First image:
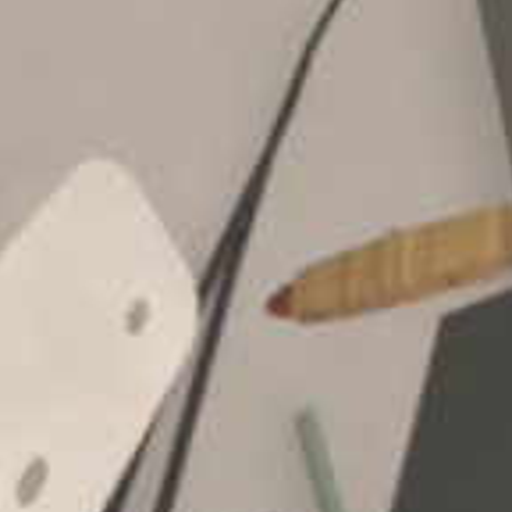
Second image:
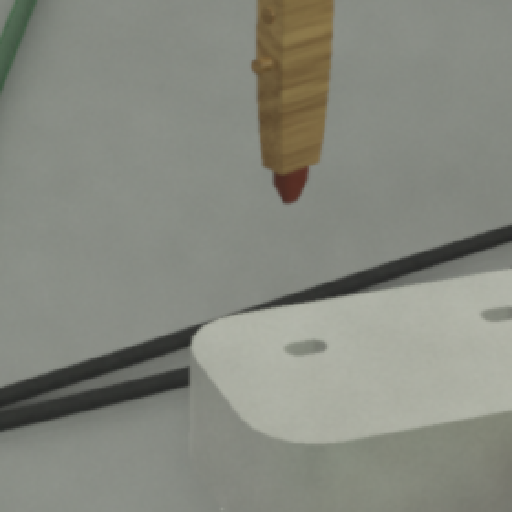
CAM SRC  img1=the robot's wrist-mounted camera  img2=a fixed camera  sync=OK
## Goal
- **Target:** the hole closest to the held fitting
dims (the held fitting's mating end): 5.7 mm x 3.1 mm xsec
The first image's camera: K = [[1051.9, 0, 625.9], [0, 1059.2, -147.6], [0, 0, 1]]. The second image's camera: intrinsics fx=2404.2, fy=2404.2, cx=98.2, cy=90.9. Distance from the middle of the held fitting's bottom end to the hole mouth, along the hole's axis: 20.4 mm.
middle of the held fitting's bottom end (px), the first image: x=267, y=306
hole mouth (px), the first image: x=137, y=316
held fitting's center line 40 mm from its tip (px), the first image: x=496, y=239
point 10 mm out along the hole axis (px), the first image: x=191, y=297
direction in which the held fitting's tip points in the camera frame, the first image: [-0.94, 0.31, 0.12]
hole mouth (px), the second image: x=306, y=347
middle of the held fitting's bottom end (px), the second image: x=290, y=201
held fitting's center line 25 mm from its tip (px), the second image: x=294, y=34
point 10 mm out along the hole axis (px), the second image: x=308, y=285
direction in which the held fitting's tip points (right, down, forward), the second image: [0.00, 0.94, 0.34]
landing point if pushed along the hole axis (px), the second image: x=286, y=327
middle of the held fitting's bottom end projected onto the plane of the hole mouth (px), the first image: x=157, y=345
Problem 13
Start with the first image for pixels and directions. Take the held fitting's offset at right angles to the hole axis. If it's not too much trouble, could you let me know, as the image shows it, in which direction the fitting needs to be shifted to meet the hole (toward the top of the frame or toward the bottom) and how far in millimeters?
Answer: Toward the top of the frame, 5.4 mm
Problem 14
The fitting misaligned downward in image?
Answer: Yes
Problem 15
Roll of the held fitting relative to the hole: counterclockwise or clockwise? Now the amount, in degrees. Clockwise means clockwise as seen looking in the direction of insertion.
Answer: counterclockwise, 20°
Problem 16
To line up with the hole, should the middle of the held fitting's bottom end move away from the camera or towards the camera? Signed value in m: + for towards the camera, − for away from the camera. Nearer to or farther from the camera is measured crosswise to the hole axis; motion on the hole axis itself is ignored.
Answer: 0.0036
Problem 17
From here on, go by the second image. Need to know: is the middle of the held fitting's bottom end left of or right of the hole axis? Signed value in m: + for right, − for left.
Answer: -0.0029
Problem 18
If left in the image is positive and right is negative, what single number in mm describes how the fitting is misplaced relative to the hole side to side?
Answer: +2.9 mm
